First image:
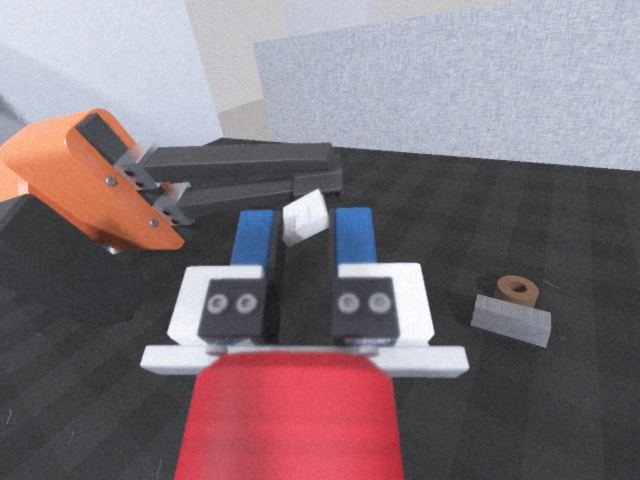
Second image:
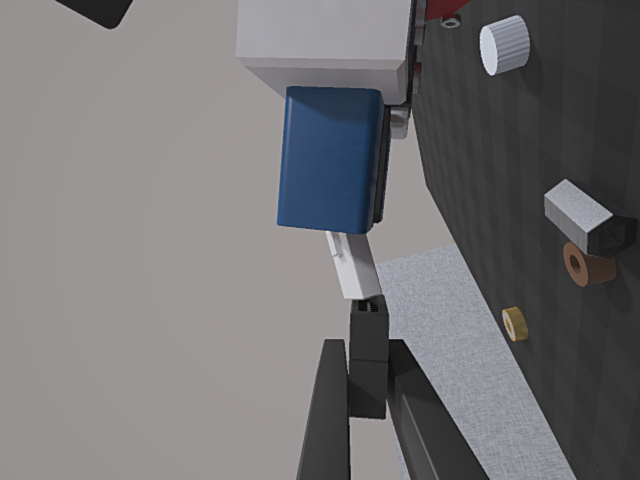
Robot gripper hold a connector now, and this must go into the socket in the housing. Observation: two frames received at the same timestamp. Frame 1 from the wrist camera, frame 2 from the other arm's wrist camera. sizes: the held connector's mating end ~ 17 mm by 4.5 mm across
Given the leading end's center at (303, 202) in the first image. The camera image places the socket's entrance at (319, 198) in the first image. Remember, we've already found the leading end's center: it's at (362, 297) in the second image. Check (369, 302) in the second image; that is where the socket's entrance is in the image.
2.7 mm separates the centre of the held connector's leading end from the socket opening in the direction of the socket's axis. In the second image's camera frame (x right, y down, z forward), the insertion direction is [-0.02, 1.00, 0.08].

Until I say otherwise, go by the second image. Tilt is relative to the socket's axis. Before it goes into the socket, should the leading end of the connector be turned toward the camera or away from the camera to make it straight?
away
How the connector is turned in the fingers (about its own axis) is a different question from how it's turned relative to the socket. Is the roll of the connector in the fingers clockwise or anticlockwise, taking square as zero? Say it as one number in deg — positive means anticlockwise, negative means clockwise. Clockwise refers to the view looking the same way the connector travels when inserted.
25
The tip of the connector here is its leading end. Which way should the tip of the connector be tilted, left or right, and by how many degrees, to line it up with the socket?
Left, 17 degrees
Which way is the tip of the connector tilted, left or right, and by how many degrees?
Right, 17 degrees
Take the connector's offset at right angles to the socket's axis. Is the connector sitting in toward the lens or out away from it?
in
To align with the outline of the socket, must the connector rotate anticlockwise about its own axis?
no
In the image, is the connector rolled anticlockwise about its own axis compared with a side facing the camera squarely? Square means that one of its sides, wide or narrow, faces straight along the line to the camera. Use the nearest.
yes
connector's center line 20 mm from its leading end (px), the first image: (306, 226)
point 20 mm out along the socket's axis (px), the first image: (320, 234)
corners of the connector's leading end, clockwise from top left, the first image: (283, 207), (318, 188), (323, 197), (288, 215)
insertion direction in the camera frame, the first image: [0.00, -0.77, 0.63]
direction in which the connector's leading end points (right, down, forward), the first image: [-0.09, -0.53, 0.84]
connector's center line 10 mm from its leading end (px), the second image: (350, 254)
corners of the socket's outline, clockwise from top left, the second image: (358, 294), (378, 295), (381, 312), (358, 311)
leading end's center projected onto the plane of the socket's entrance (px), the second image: (361, 309)
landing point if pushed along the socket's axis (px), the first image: (303, 197)
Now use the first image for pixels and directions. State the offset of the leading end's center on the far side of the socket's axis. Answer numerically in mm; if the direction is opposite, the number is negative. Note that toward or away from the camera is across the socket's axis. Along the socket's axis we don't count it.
-0.4
